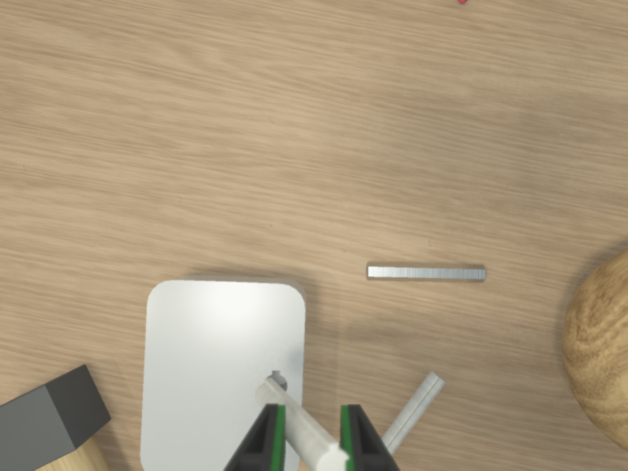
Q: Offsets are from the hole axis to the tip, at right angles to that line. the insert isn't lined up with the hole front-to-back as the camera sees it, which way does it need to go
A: back, away from the camera
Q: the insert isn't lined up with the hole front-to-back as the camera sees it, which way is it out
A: forward, toward the camera
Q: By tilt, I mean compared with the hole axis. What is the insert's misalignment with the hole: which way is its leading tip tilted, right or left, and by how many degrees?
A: Left, 20 degrees
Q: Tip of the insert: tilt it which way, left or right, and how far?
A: 20° to the right
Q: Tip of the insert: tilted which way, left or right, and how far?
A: 20° to the left
